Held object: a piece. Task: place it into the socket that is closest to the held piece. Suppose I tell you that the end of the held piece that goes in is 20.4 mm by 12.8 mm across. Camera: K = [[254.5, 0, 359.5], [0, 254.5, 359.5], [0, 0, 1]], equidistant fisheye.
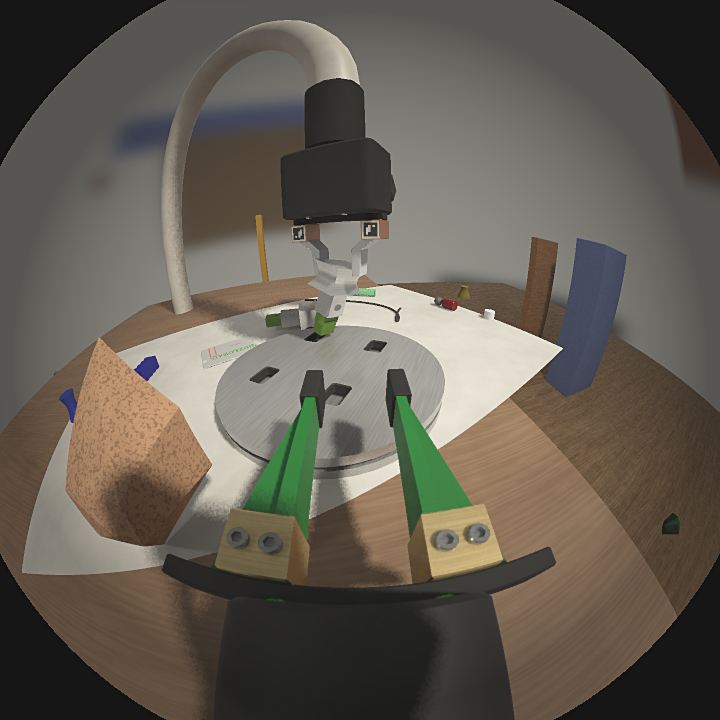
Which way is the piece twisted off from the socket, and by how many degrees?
Clockwise, 13.8°

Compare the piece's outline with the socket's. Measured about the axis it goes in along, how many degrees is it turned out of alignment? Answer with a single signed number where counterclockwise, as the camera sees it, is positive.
-13.8 degrees

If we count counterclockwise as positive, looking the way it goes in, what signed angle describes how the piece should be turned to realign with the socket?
13.8°

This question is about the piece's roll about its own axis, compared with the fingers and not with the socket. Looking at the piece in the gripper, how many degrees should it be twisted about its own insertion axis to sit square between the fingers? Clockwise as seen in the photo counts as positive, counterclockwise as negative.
-14.1°

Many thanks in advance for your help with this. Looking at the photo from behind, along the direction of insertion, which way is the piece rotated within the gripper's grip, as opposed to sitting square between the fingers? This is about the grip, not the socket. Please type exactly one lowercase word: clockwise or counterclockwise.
clockwise

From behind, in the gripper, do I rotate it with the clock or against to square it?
against

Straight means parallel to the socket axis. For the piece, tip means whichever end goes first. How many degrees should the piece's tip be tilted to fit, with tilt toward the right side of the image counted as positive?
18.3°

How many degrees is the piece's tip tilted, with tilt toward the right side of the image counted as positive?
-18.3°

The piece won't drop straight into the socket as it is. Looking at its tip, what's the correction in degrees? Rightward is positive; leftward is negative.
+18.3°

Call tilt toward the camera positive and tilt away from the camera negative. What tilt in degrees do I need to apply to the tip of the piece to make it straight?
+4.8°

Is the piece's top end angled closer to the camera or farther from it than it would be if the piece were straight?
It's angled closer to the camera.

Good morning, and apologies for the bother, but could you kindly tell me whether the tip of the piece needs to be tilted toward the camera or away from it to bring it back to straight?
Toward

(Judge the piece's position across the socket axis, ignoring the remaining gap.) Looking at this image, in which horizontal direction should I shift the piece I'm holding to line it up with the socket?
To the left.
